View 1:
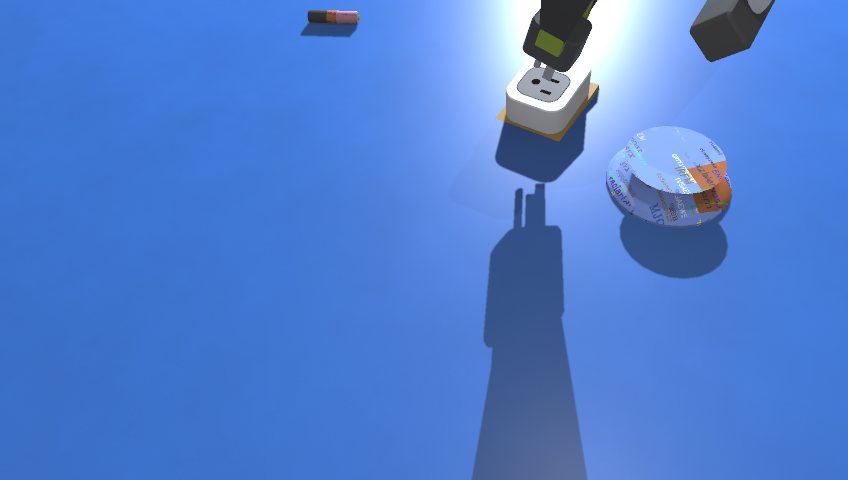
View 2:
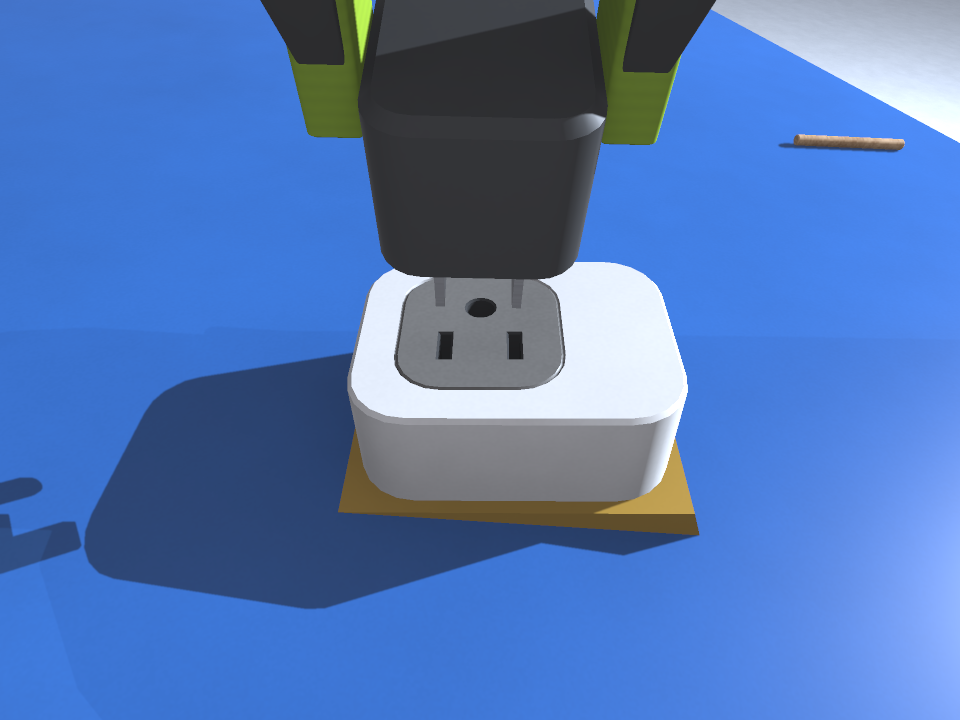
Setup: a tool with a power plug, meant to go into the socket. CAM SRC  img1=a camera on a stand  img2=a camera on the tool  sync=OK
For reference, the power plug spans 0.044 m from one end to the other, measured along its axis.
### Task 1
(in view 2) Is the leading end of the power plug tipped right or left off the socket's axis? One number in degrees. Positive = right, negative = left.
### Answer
-2

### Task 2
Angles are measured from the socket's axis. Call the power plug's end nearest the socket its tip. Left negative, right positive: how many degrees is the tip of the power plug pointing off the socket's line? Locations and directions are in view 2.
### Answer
-2°

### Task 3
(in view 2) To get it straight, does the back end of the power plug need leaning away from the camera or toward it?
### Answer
Away from the camera

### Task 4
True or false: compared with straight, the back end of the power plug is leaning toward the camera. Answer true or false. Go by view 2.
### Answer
true

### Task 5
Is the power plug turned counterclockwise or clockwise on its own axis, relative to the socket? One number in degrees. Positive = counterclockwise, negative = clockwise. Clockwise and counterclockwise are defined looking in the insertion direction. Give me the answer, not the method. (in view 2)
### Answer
0
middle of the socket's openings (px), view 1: (543, 84)
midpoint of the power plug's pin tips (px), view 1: (543, 70)
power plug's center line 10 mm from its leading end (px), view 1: (548, 59)
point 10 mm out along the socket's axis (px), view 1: (543, 73)
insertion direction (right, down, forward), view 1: [0.12, 0.56, 0.82]
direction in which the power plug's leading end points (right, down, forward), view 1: [-0.11, 0.47, 0.88]
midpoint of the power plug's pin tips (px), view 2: (479, 270)
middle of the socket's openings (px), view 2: (480, 327)
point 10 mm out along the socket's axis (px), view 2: (479, 283)
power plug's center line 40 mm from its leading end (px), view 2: (483, 59)
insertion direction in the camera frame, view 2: [0.01, 0.73, 0.68]
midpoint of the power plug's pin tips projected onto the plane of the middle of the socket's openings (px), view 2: (480, 326)
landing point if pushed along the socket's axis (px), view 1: (543, 84)
